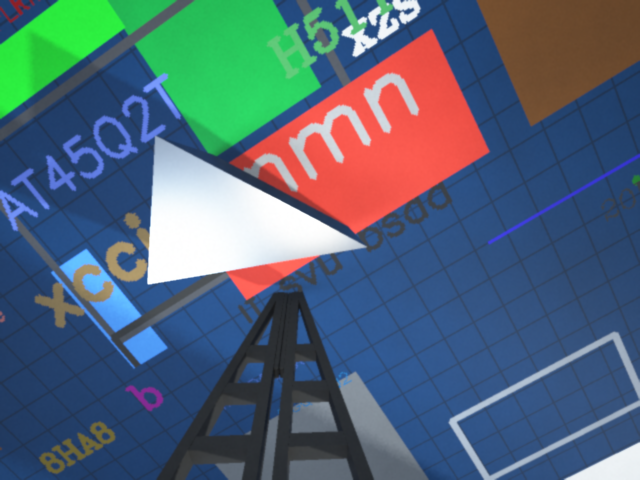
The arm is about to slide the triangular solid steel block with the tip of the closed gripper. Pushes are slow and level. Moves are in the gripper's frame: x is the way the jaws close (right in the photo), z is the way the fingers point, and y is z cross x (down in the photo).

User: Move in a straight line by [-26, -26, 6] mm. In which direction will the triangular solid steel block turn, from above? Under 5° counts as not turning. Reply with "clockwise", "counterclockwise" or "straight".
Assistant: clockwise
